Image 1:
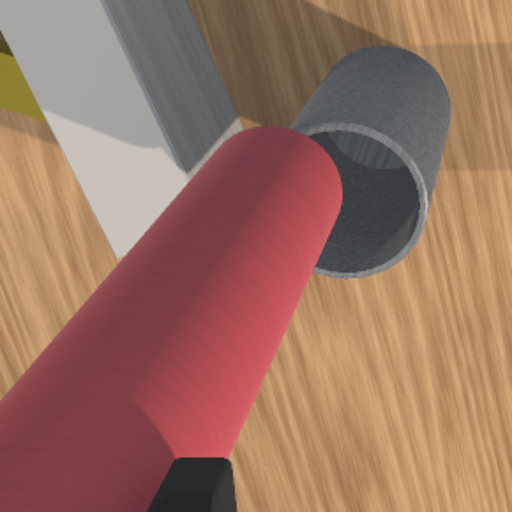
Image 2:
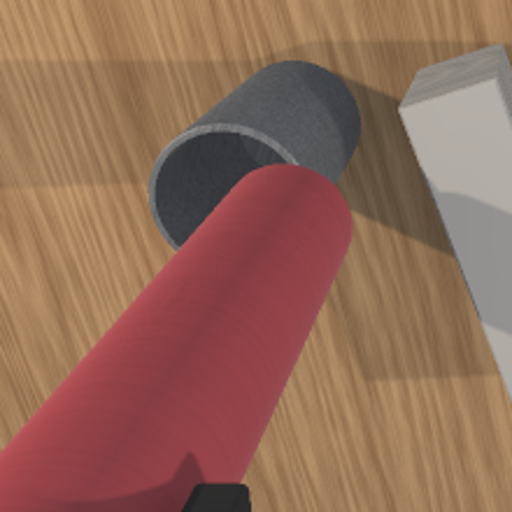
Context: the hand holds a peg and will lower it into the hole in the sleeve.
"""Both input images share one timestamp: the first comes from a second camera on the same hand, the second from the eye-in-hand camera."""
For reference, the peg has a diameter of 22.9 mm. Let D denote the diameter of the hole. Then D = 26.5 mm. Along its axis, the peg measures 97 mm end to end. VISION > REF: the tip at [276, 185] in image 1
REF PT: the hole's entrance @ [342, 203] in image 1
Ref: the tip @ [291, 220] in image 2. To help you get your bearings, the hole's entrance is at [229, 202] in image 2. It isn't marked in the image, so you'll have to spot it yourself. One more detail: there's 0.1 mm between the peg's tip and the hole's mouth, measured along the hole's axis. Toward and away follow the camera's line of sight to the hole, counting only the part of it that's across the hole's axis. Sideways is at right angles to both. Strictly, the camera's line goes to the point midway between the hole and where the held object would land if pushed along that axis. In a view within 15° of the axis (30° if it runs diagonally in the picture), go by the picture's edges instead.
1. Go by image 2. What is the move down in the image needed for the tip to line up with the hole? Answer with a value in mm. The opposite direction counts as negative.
-3
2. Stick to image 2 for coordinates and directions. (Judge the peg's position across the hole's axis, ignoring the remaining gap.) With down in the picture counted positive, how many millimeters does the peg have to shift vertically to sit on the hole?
-3 mm
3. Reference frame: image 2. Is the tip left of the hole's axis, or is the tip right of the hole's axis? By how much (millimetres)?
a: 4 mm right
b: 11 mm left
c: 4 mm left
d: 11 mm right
d
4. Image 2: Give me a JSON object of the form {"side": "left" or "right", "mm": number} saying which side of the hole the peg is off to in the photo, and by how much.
{"side": "right", "mm": 11}
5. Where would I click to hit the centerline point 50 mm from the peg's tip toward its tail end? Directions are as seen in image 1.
[171, 351]
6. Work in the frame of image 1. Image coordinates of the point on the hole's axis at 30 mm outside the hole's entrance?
[301, 291]
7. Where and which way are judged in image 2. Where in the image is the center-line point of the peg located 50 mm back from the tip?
[191, 374]
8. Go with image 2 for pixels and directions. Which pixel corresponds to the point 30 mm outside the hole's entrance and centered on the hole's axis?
[164, 278]
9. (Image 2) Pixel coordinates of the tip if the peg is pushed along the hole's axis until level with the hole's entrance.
[291, 219]
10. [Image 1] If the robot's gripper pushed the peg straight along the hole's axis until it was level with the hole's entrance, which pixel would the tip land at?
[277, 184]
